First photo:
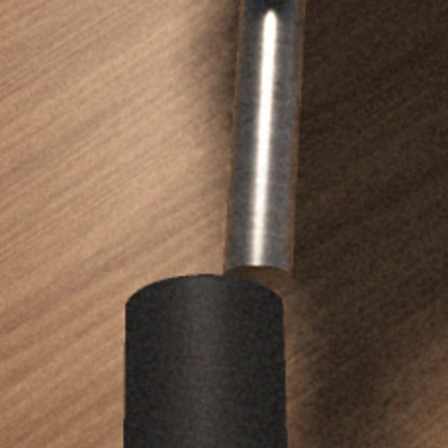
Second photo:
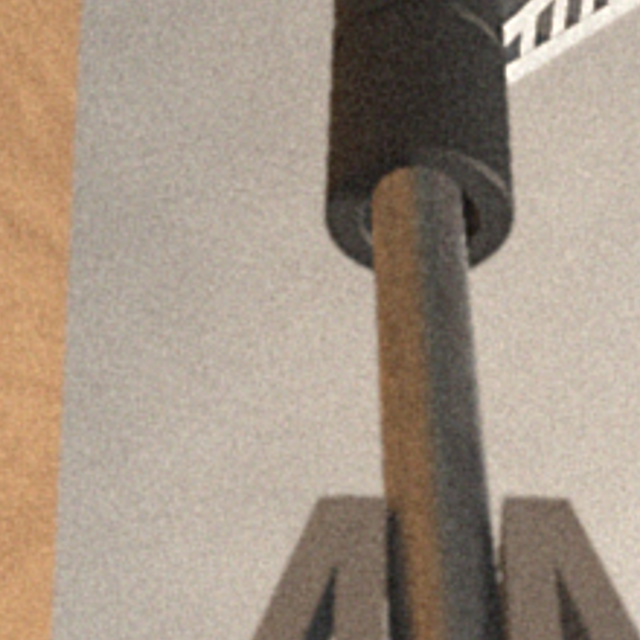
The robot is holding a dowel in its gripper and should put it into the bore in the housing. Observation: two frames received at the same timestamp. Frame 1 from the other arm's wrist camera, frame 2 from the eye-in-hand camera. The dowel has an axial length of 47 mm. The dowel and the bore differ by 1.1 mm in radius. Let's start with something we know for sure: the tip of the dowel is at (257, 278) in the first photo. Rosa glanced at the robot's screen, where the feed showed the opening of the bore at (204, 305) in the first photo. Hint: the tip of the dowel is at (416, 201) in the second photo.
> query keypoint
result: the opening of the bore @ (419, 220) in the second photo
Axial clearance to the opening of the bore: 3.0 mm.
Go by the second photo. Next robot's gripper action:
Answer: Swing the dowel's tail end 2° left and 4° away from the camera, pivoting on its tip. Move the dowel 5.3 mm away from the camera. Then slide it straight in.
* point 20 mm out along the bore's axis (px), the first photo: (202, 124)
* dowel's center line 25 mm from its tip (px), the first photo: (270, 53)
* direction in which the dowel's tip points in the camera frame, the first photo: [-0.07, 0.98, -0.20]
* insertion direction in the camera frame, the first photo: [0.00, 0.97, -0.24]
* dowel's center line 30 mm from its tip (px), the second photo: (437, 516)
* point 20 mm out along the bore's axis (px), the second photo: (421, 420)
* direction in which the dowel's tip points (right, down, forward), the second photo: [-0.05, -0.76, 0.65]
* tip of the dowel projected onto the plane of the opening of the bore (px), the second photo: (416, 173)
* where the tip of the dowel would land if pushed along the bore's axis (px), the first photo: (258, 306)
